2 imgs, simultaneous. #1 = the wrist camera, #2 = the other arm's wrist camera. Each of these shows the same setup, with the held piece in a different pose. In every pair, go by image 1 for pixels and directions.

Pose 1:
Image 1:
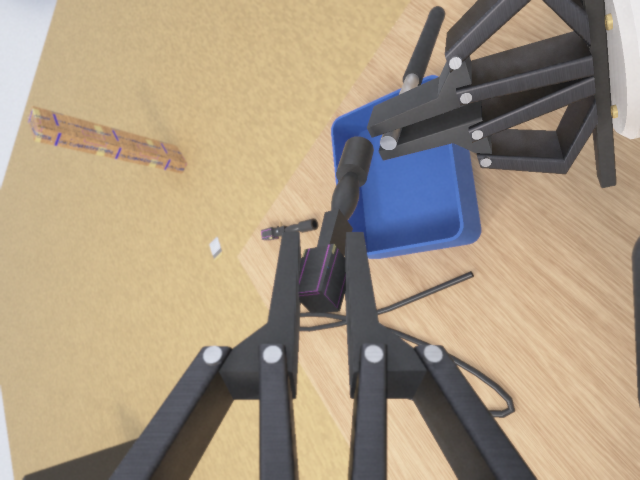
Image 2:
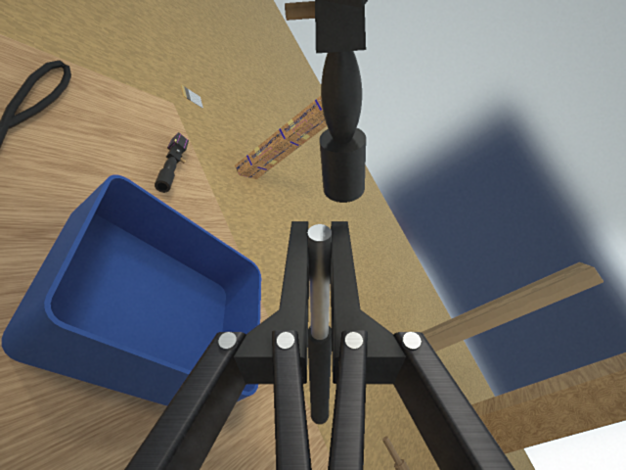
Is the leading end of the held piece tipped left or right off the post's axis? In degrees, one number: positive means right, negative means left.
-6
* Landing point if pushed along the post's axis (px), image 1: (365, 134)
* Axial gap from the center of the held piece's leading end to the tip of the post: 1.1 cm

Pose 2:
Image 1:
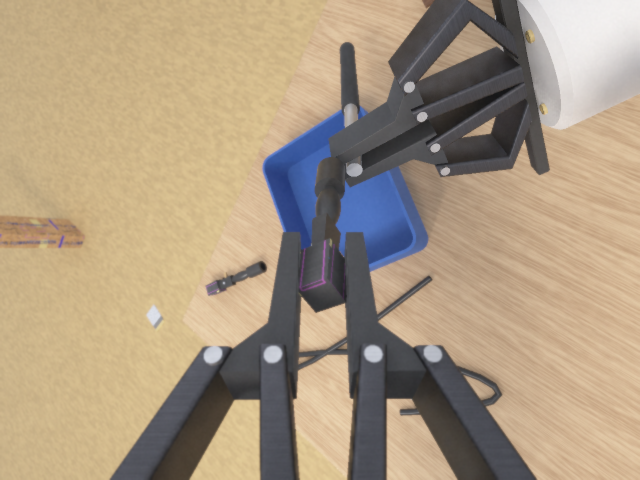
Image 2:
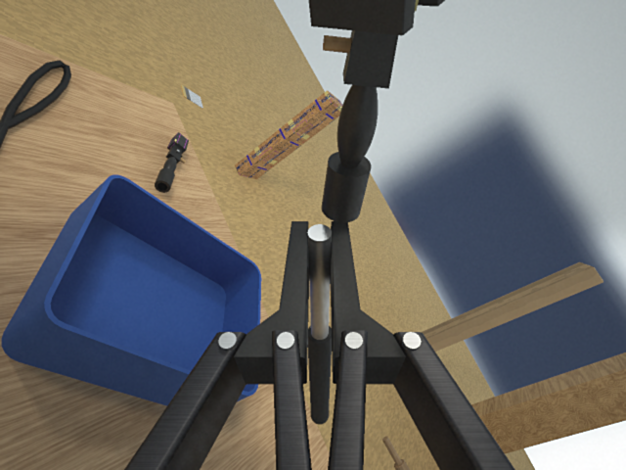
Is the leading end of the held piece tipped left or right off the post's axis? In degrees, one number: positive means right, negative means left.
2
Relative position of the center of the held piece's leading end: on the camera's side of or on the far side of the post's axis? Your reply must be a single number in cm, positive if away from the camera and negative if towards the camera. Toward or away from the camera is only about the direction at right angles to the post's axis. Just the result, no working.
-0.2
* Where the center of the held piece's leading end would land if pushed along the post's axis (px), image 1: (331, 166)
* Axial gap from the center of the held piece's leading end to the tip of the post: 0.2 cm
